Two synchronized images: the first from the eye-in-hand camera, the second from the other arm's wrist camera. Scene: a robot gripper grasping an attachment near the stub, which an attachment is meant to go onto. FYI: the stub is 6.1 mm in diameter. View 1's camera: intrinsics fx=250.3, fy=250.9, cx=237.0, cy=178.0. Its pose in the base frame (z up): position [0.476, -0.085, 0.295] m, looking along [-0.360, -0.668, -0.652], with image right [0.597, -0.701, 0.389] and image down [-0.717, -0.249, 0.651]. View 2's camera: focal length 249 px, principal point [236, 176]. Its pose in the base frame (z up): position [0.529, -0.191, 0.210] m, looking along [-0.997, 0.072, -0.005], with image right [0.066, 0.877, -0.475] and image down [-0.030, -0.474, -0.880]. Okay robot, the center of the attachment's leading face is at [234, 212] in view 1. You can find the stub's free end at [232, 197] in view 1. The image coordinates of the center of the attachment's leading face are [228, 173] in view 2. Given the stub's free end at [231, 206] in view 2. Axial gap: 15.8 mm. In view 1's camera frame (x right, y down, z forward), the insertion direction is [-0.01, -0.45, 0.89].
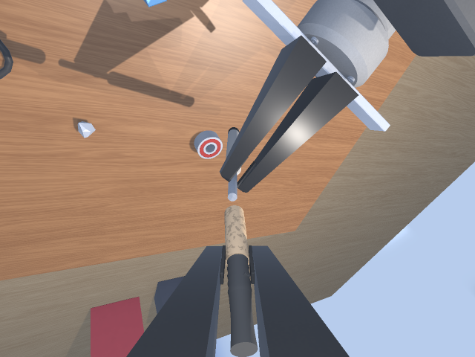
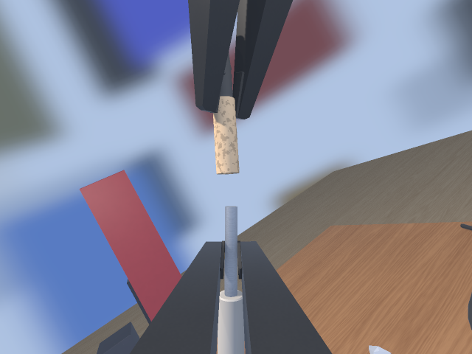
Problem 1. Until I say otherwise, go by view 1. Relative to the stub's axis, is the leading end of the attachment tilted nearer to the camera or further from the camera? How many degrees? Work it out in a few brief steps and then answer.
If it were straight, the attachment would be seen about 35° from end-on
It's seen about 37° from end-on
Its rear end leans 37 - 35 = 2° further from the camera, so its leading end points nearer to the camera
=> nearer, 2 degrees
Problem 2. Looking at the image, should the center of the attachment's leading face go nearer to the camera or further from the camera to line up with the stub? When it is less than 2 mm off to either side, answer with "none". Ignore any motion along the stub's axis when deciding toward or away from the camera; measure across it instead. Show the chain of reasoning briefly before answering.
View 1: leading end at [234, 212], stub at [232, 197]
View 2: leading end at [228, 173], stub at [231, 206]
Let g be the gap along the axis, d the offset away from view 1's camera, and s the offset to the right in view 1
s ≈ 1.2 mm
In view 1 it looks 9.1 mm out along the axis: 0.52 g + 0.86 d - 0.01 s = 9.1
In view 2 it looks 15.8 mm out along the axis: 1.0 g + 0.07 d - 0.05 s = 15.8
Solving: g = 15.8 mm, d = 1.1 mm
=> none
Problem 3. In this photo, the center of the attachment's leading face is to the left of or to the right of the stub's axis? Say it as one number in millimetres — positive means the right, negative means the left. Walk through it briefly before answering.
Leading end at [234, 212], stub at [232, 197]
Gap along the axis ≈ 15.8 mm
Pushed straight on, it lands at [234, 198]
Its miss has a component of 1.9 px to the right
Scale that way ≈ 1.58 px/mm
Offset = 1.9 / 1.58 = 1.2 mm
=> 1.2
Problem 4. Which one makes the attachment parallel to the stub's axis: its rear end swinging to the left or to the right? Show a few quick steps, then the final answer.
Leading end at [234, 212]
50 mm back along its center line: [239, 288]
If it were straight, that would be at [233, 285]
The difference has a component of 6.1 px to the right
At about 2.49 px/mm, that's 6.1 / 2.49 = 2.4 mm
Its rear end leans asin(2.4 / 50) = 3° that way, so its leading end points to the left
=> left
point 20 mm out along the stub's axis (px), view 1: [232, 215]
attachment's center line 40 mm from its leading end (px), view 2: [223, 92]
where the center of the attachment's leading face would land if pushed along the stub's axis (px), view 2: [227, 206]
